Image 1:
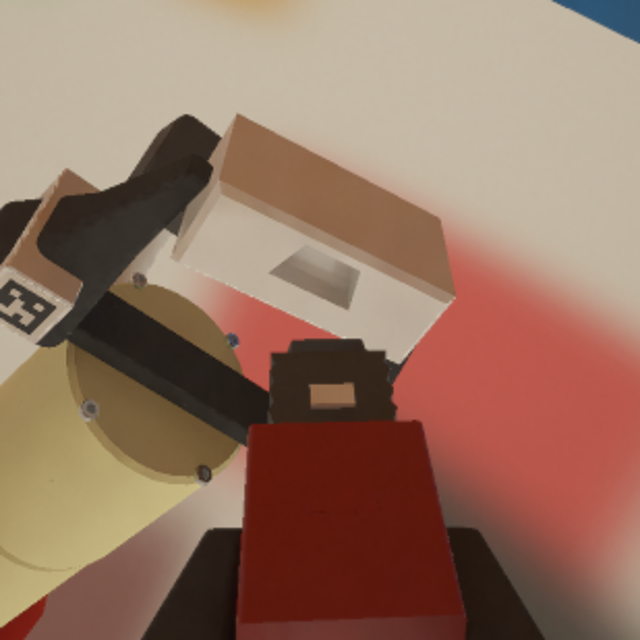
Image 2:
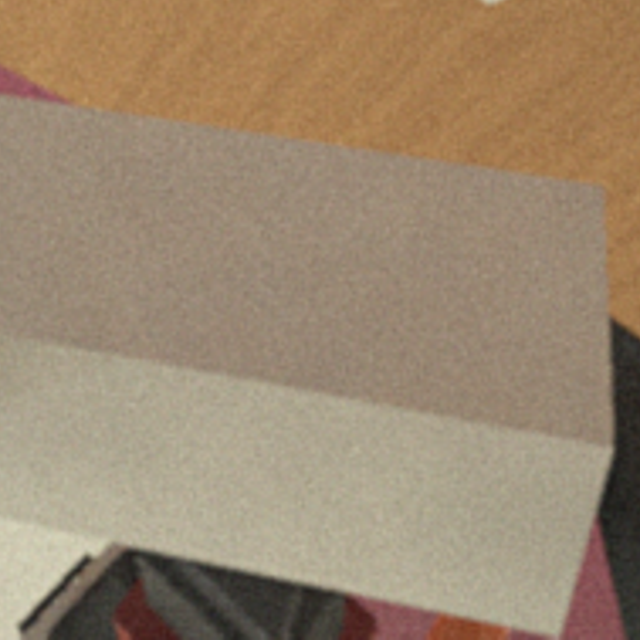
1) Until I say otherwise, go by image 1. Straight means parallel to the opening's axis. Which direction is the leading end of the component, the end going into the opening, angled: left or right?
left

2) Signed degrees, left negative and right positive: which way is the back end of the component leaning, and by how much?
+4°

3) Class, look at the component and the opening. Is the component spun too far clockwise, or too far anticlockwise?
anticlockwise

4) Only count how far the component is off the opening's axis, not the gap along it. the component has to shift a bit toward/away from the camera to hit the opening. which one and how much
toward, 1 mm

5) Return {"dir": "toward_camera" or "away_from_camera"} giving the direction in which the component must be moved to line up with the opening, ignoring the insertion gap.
{"dir": "toward_camera"}

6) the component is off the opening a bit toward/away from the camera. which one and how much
away, 1 mm

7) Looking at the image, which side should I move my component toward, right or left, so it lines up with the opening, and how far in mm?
Left, 2 mm

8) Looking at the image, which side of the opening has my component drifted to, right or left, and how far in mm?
Right, 2 mm

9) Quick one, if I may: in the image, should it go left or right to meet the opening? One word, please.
left

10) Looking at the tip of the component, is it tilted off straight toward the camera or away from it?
Away

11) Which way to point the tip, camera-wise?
Toward the camera.

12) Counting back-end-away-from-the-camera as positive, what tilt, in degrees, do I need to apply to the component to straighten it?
6 degrees
